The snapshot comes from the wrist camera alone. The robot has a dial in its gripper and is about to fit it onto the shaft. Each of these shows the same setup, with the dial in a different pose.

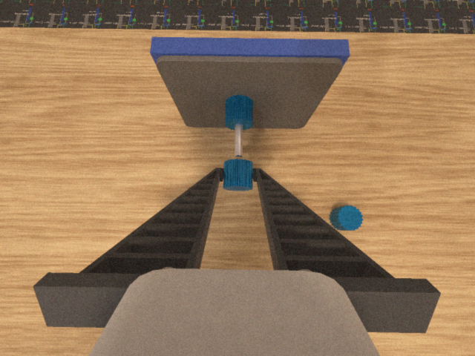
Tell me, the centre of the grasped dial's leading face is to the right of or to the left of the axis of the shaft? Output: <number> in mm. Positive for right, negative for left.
0.0
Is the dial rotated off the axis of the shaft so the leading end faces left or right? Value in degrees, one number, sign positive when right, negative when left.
0
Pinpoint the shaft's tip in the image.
(238, 157)
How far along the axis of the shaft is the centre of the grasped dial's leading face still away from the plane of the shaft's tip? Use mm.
4.5 mm

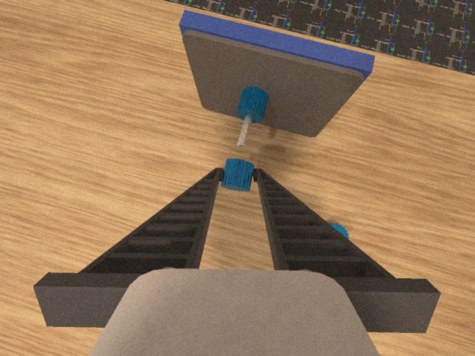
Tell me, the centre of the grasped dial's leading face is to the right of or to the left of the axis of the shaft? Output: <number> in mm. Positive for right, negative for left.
+3.7
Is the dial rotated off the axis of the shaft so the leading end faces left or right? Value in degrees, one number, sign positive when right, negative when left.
-5
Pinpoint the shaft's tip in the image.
(240, 147)
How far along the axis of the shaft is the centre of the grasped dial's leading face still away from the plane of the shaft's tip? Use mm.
12.2 mm

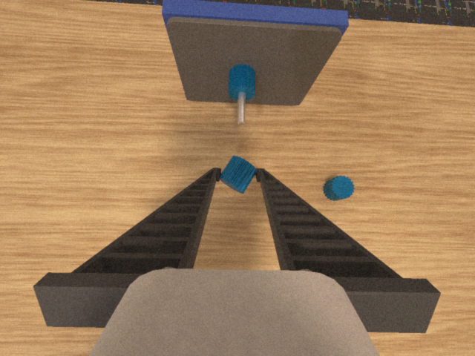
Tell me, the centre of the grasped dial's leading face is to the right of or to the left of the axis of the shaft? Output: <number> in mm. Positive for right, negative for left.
+3.0
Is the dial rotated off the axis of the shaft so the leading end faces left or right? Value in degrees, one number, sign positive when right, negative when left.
+31
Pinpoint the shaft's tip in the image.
(241, 124)
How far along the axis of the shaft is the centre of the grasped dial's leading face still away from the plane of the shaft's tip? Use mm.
33.7 mm

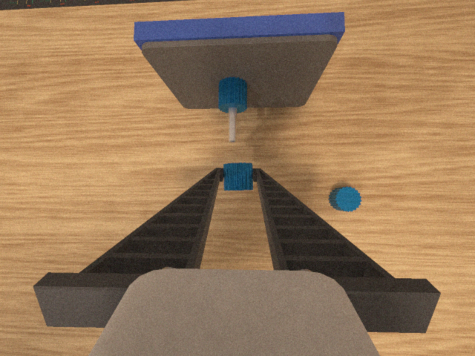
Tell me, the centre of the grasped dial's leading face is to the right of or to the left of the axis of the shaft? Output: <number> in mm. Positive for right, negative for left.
+4.3
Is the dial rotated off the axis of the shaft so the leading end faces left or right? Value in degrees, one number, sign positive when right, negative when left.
-2
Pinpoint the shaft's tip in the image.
(232, 142)
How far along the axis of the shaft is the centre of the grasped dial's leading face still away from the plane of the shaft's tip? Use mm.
16.6 mm
